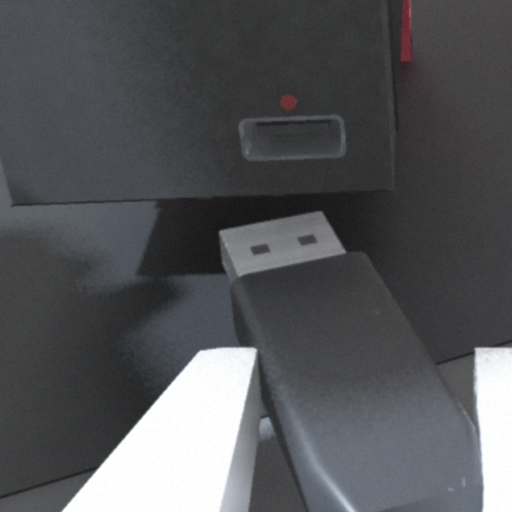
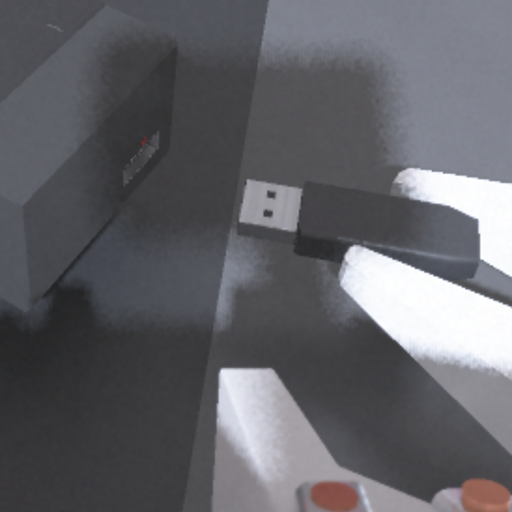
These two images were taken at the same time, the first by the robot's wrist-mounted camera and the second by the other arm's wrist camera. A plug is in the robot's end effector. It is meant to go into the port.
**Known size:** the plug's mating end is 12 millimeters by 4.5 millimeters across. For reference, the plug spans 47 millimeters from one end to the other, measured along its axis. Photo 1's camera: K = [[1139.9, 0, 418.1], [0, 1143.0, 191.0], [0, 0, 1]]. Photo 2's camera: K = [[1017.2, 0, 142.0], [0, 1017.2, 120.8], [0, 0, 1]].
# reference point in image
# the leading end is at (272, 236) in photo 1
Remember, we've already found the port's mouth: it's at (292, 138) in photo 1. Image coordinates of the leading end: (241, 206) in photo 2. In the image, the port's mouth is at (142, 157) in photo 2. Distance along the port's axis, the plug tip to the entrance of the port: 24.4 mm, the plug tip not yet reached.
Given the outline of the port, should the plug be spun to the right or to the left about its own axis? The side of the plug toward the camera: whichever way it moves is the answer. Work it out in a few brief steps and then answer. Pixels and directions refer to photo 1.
Across its leading end, its midline runs from (220, 246) to (322, 226)
Matched to the port, that would run from (220, 248) to (322, 224)
So it's rolled about 3° to the right
Answer: left
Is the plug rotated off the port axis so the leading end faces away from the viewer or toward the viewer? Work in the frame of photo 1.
away
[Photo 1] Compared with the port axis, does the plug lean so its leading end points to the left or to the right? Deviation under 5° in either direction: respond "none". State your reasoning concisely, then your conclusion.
Leading end at (272, 236)
30 mm back along its center line: (353, 396)
If it were straight, that would be at (236, 419)
The difference has a component of 110.7 px to the right
At about 10.87 px/mm, that's 110.7 / 10.87 = 10.2 mm
Its back end leans asin(10.2 / 30) = 20° that way, so its leading end points to the left
Answer: left
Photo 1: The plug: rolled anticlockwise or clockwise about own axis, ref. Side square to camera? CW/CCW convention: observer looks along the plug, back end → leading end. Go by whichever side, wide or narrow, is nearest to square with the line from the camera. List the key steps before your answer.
Across its leading end, its midline runs from (220, 246) to (322, 226)
Square to the camera, that would run from (224, 260) to (319, 212)
So it's rolled about 19° clockwise
Answer: clockwise
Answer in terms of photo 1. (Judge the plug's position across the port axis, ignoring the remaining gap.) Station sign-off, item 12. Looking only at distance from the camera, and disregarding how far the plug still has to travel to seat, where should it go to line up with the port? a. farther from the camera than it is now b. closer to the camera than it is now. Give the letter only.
a
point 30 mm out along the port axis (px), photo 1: (267, 270)
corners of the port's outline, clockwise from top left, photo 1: (242, 122), (339, 118), (342, 153), (247, 157)
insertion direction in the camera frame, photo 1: [0.00, -0.52, 0.85]
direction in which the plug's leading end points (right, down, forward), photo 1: [-0.36, -0.46, 0.81]
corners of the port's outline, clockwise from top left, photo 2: (158, 131), (157, 147), (125, 184), (125, 168)
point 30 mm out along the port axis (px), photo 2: (264, 220)
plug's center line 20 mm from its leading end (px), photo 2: (338, 223)
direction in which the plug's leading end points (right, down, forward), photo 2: [-0.98, -0.17, 0.14]
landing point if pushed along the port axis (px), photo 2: (142, 155)
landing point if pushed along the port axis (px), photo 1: (292, 133)
